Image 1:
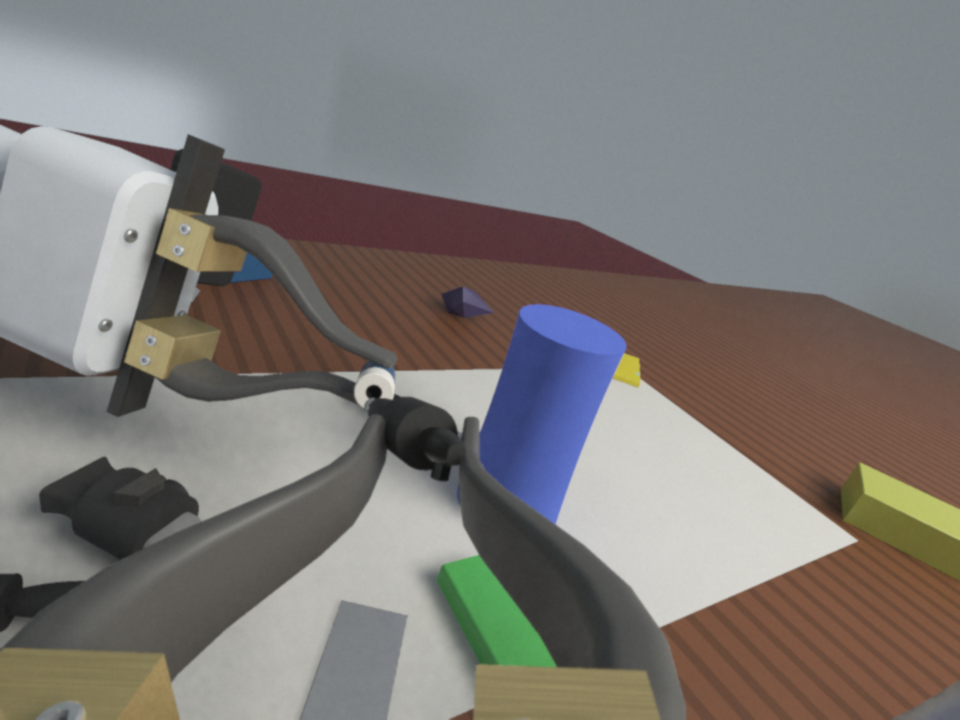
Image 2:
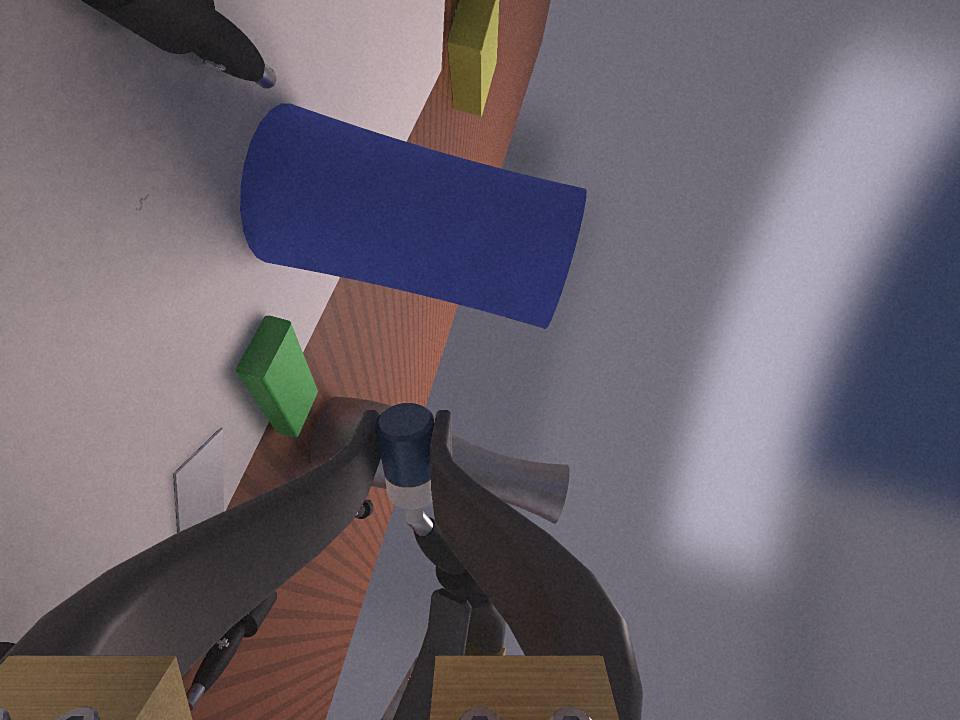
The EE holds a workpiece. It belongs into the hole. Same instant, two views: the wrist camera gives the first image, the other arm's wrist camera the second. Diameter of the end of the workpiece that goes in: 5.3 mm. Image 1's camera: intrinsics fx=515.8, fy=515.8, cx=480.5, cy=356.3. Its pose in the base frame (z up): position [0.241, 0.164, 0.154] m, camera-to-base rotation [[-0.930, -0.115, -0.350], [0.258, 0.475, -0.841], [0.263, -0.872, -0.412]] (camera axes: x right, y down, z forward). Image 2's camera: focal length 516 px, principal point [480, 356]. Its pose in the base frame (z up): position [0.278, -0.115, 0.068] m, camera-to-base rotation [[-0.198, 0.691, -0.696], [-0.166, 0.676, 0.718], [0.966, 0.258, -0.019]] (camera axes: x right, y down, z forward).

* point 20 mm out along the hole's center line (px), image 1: [369, 411]
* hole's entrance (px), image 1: [373, 392]
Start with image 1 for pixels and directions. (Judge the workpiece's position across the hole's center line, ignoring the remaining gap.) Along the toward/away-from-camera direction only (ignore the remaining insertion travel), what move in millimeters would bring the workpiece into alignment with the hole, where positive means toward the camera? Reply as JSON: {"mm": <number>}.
{"mm": 1}
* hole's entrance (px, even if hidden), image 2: [414, 489]
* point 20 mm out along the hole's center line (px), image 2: [421, 538]
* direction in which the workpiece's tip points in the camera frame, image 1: [-0.43, -0.05, 0.90]
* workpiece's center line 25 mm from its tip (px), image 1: [392, 418]
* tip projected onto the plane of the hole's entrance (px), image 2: [409, 487]
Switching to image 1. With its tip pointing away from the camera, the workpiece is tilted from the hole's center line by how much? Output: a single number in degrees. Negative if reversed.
14
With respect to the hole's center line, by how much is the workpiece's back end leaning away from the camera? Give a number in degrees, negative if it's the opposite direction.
-14
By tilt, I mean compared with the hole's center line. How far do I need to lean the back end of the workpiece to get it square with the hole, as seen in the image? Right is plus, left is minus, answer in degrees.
-15°
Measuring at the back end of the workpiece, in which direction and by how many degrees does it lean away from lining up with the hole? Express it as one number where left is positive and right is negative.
-15°
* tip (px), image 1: [371, 406]
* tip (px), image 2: [414, 515]
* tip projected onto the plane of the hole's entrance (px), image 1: [373, 396]
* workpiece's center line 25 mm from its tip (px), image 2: [445, 551]
